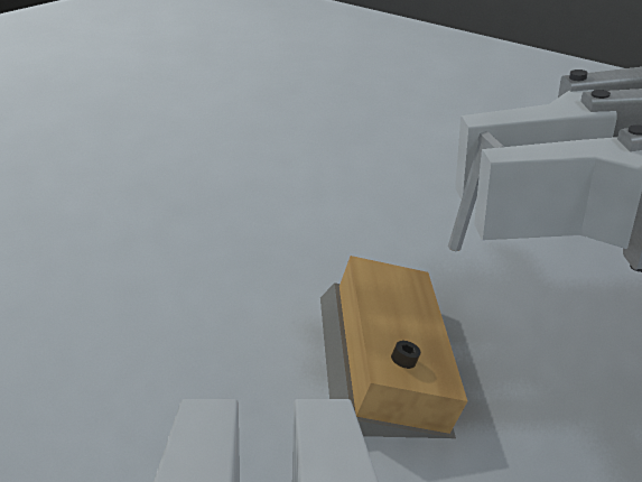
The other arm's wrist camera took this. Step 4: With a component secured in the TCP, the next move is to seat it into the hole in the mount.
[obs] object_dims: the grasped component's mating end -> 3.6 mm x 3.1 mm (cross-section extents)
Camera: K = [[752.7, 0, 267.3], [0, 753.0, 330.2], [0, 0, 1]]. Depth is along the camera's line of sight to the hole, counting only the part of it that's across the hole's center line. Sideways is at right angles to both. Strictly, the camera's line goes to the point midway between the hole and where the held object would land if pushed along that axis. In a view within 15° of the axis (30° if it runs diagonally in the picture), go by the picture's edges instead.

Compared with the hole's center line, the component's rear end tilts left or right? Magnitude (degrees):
Left, 7°
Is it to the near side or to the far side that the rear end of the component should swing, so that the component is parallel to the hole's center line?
Near side
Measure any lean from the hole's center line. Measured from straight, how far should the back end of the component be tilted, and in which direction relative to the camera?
4°, toward the camera
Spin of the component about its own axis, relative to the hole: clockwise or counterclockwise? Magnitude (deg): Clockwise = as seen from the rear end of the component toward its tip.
Can't tell exactly from this view: probably between 30° clockwise and 9° counterclockwise. A closer look or another angle would help.
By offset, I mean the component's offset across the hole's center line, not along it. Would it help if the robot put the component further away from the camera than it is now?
No
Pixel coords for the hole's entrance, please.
[408, 348]
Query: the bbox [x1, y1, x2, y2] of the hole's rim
[402, 344, 414, 353]
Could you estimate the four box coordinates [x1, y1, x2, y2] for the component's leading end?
[447, 246, 460, 251]
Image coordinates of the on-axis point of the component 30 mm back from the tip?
[486, 141]
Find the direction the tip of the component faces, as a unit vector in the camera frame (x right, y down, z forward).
[-0.15, 0.85, 0.51]
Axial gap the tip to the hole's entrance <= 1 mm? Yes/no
No
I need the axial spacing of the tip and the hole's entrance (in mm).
35.0 mm
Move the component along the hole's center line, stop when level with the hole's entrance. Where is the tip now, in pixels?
[409, 346]
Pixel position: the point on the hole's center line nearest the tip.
[453, 251]
